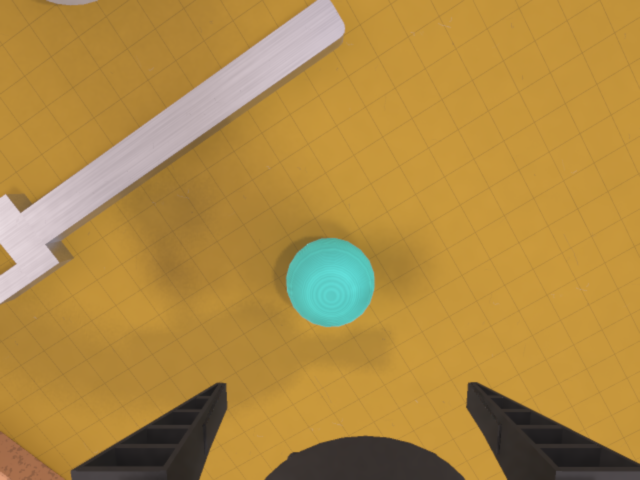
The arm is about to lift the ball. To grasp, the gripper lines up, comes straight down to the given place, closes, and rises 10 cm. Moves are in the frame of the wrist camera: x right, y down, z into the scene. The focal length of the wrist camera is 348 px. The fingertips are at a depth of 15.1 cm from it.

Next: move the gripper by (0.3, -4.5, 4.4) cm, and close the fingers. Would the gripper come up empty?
No.

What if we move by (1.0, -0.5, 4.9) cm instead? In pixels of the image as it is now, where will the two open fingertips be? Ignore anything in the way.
(266, 349) and (447, 348)

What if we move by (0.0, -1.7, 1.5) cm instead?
(235, 346) and (453, 346)
